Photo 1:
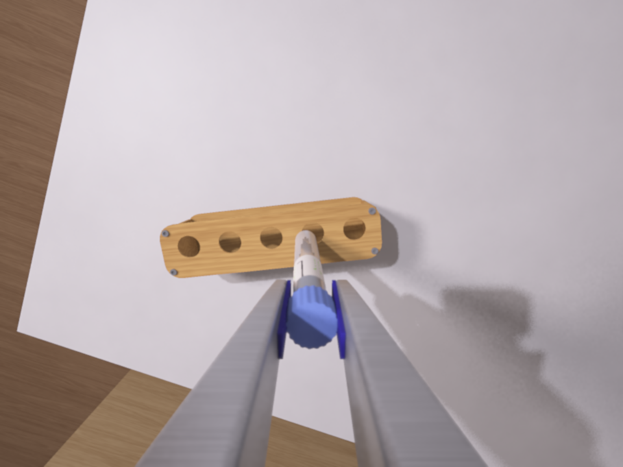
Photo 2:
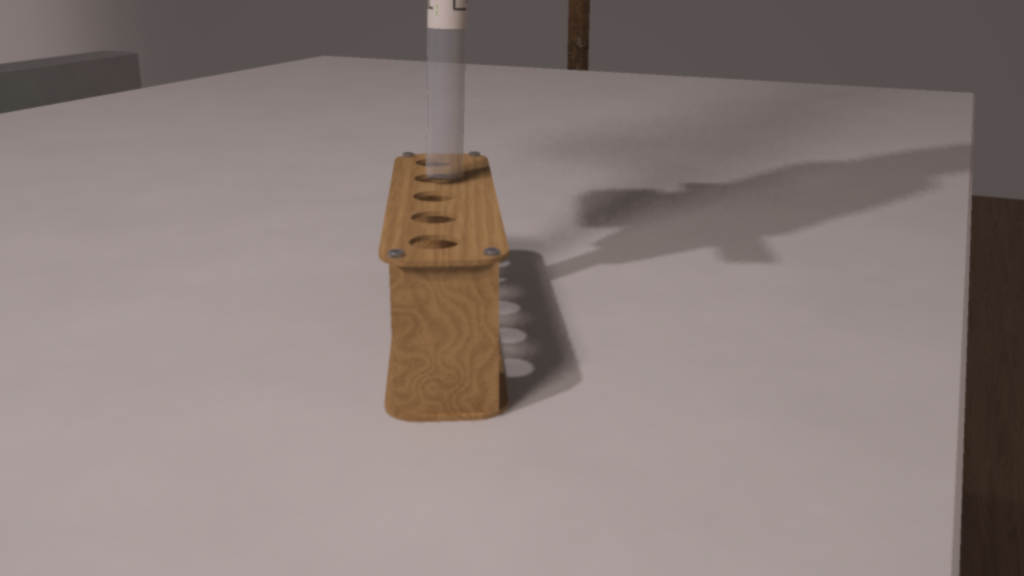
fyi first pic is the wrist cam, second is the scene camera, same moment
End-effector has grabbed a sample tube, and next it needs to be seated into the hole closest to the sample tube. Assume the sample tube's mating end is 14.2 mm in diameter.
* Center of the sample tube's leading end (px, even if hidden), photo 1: (305, 240)
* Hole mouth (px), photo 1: (312, 233)
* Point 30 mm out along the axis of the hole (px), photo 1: (313, 243)
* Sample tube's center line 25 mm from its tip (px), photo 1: (306, 250)
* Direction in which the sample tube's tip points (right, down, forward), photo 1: [-0.04, -0.24, 0.97]
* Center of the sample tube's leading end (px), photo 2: (444, 177)
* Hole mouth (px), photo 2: (434, 178)
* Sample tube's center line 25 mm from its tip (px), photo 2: (445, 112)
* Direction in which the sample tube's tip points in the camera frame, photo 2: [-0.04, 0.96, 0.29]
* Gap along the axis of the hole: 1.5 mm
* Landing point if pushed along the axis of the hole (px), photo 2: (444, 181)
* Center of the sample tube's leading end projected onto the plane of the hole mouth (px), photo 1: (305, 239)
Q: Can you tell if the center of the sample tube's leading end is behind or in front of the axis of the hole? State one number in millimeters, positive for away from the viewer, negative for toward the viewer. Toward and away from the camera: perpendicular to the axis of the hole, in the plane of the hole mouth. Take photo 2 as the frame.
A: -5.4
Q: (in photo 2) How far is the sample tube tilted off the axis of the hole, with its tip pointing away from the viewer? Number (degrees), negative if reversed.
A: -2
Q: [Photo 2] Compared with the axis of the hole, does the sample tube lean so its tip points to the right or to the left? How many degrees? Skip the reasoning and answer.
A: 2° left
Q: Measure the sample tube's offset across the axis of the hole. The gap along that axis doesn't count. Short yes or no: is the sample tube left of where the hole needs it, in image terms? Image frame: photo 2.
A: No
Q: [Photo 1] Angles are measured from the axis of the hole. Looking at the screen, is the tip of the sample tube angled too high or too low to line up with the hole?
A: Too high
